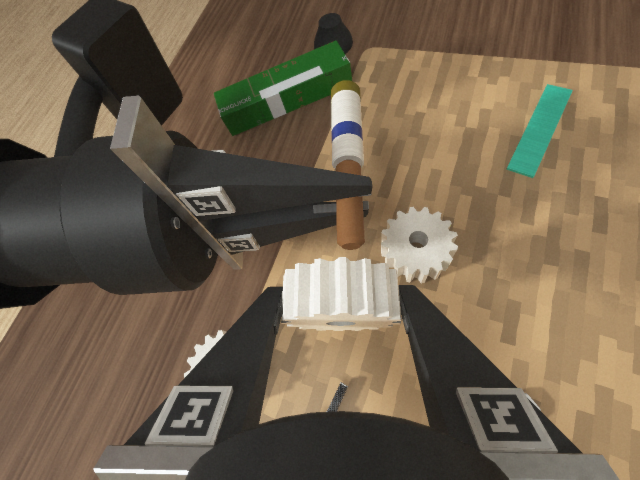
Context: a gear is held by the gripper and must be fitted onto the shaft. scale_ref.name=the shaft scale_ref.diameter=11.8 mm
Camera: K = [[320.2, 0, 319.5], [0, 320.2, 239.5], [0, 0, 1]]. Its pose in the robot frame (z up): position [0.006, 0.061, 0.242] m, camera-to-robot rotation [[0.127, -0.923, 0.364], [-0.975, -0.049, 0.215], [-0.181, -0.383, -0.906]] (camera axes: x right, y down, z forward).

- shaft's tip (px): [351, 246]
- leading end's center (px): [339, 276]
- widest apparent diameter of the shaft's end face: 19 px
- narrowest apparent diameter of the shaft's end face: 7 px
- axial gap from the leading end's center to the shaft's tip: 10.4 mm
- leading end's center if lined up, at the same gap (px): [351, 270]
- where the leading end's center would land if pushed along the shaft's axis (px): [339, 253]
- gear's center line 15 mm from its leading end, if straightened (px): [340, 310]
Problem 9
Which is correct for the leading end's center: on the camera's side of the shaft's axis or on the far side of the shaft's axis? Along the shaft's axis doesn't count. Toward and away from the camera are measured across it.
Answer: far side
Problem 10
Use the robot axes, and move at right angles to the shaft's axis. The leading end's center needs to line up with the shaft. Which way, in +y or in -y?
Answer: -y
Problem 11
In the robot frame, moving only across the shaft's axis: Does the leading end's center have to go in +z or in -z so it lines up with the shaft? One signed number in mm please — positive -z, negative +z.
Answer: -7.8
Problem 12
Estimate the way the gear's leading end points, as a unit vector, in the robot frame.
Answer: [0.99, 0.12, 0.00]
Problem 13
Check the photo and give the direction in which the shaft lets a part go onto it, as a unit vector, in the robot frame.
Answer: [0.99, 0.12, 0.00]
